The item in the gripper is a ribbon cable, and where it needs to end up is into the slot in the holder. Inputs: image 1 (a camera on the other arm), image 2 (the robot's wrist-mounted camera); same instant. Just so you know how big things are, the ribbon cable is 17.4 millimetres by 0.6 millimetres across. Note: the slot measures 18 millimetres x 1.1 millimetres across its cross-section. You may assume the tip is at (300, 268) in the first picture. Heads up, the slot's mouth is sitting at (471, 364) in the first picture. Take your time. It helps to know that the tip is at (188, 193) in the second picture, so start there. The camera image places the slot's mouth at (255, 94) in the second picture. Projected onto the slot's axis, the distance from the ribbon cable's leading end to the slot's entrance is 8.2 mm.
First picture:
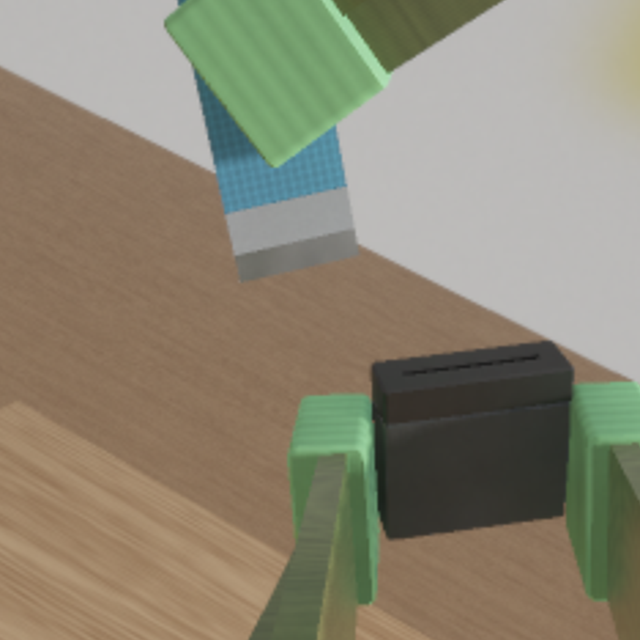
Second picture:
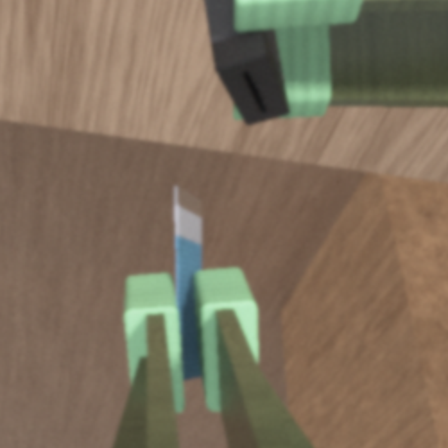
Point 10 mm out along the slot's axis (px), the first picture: (472, 294)
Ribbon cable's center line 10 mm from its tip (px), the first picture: (286, 199)
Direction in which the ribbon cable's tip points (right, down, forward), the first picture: [0.20, 0.92, 0.34]
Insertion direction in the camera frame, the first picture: [0.07, 0.88, 0.48]
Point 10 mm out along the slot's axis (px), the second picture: (264, 146)
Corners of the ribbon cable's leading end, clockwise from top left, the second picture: (174, 186), (177, 186), (201, 200), (198, 200)
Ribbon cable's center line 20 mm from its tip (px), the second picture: (189, 287)
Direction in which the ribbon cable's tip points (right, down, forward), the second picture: [0.00, -1.00, 0.09]
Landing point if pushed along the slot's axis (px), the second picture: (183, 157)
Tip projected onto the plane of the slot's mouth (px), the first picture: (303, 320)
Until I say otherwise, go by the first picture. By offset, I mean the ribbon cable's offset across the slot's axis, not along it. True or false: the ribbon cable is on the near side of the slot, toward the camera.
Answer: False
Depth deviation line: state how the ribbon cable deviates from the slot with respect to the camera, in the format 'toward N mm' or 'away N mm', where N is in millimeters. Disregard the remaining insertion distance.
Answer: away 14.9 mm
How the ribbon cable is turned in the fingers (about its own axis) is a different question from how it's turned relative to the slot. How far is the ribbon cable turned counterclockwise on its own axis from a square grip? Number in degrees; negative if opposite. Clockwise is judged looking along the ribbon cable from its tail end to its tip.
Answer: 19
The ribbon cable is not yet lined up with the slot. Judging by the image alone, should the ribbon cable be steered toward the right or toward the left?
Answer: Toward the right
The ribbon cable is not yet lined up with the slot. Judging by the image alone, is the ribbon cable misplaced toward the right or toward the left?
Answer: Toward the left
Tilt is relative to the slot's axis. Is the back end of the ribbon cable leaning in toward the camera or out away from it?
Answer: away
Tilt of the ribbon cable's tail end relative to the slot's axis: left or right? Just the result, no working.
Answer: Left
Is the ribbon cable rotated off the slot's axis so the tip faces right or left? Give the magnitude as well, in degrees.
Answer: 8° right
